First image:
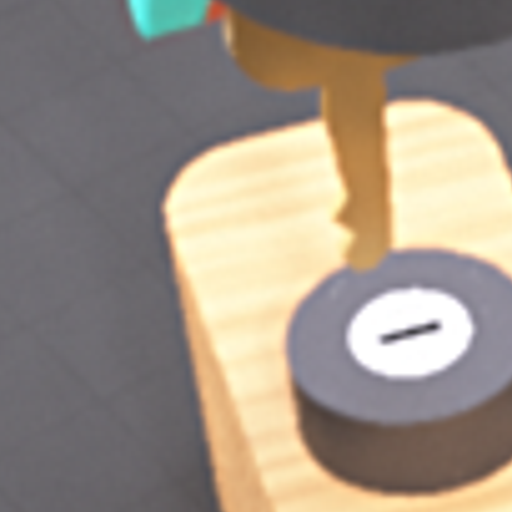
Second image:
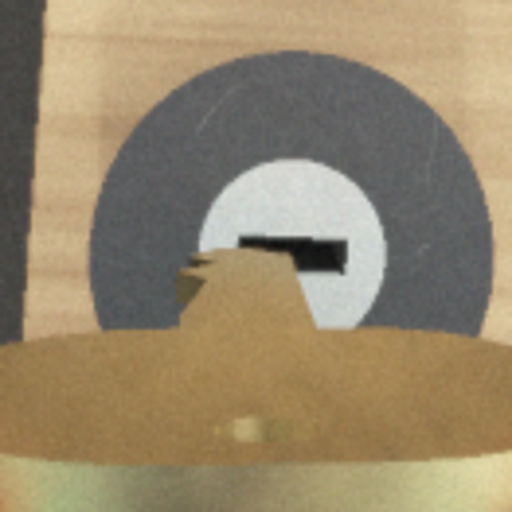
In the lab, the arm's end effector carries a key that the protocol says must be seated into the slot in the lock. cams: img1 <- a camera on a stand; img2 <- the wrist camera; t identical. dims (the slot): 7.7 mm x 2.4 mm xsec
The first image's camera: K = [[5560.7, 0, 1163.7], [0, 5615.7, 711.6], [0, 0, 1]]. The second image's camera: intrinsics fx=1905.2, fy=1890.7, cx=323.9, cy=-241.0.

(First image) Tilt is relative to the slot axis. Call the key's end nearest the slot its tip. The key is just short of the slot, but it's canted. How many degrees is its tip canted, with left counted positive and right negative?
+3°
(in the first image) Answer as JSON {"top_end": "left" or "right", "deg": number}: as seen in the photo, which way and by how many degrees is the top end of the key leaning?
{"top_end": "right", "deg": 3}
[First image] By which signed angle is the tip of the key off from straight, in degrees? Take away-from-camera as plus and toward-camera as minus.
+4°
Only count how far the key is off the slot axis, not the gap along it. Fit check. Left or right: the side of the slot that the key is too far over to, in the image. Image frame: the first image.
Left
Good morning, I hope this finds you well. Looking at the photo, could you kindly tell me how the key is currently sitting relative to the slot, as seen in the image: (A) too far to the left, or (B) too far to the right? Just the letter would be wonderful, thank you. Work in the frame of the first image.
A
